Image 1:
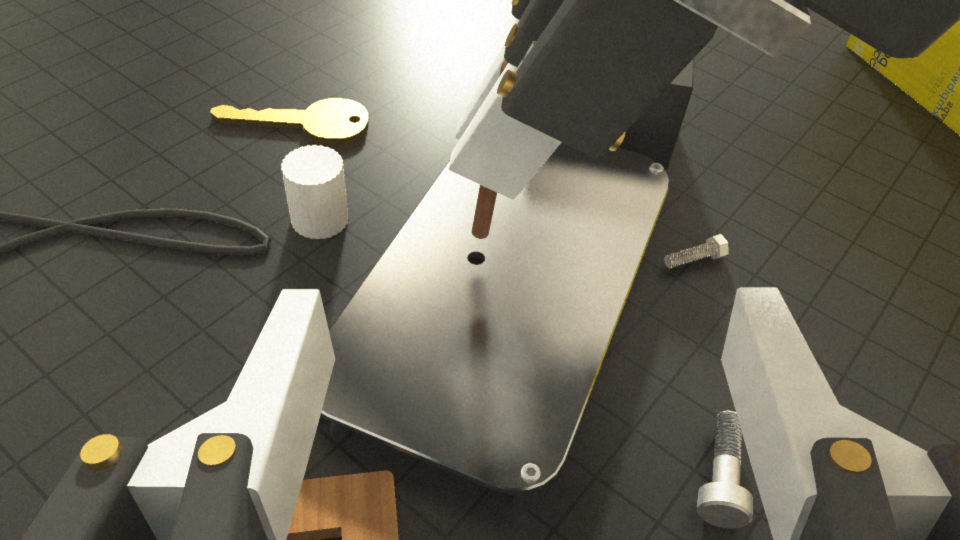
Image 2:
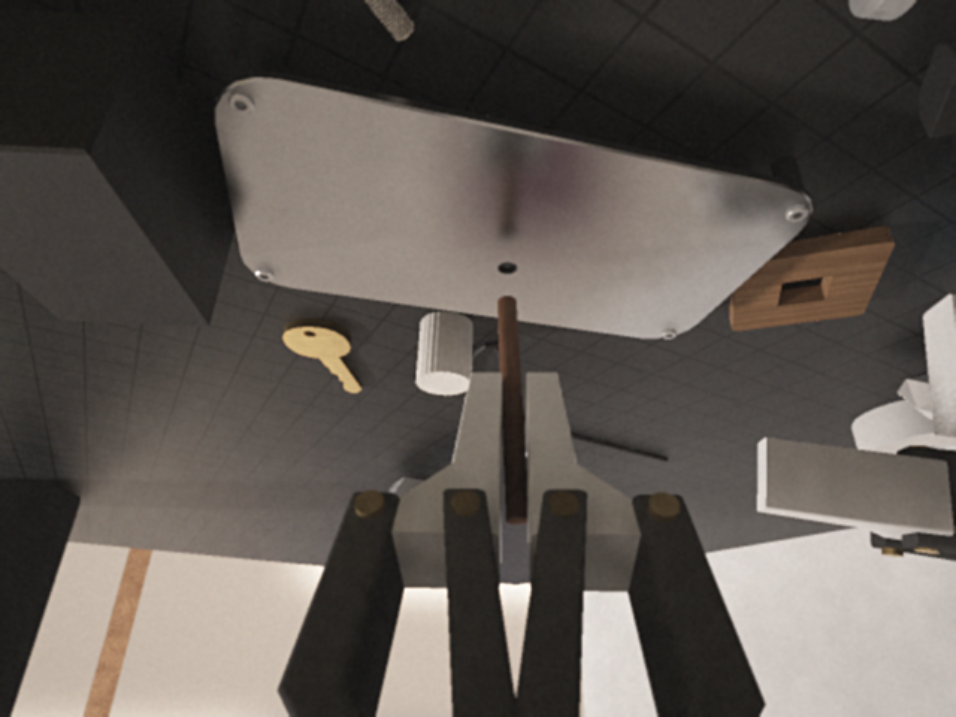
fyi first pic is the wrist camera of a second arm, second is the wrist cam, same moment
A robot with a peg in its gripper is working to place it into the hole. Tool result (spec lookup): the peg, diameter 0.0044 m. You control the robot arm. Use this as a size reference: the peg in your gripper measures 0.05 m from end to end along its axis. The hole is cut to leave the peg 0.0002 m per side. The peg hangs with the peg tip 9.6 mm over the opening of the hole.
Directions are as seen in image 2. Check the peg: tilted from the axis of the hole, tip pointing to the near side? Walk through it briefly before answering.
Tip at [506, 301]
50 mm back along its center line: [517, 518]
If it were straight, that would be at [506, 523]
The difference has a component of 4.5 px to the near side
At about 1.17 px/mm, that's 4.5 / 1.17 = 3.8 mm
Its tail end leans asin(3.8 / 50) = 4° that way, so its tip points to the far side
Answer: No
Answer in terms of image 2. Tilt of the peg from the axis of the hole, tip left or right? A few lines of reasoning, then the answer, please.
Tip at [506, 301]
50 mm back along its center line: [517, 518]
If it were straight, that would be at [506, 523]
The difference has a component of 10.8 px right
At about 5.34 px/mm, that's 10.8 / 5.34 = 2.0 mm
Its tail end leans asin(2.0 / 50) = 2° that way, so its tip points left
Answer: Left
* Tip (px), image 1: [480, 232]
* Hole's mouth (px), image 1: [476, 258]
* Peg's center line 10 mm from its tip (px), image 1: [485, 205]
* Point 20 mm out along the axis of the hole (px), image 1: [480, 202]
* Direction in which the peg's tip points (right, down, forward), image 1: [-0.13, 0.62, 0.77]
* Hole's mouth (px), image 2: [507, 268]
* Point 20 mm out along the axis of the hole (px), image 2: [507, 342]
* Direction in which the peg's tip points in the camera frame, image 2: [-0.01, -0.85, 0.53]
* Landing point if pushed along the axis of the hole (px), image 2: [506, 267]
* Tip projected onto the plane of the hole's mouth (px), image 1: [478, 257]
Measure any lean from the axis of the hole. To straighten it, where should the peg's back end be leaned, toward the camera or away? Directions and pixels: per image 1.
It should be leaned away from the camera.
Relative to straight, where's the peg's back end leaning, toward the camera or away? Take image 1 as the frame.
It's leaning toward the camera.
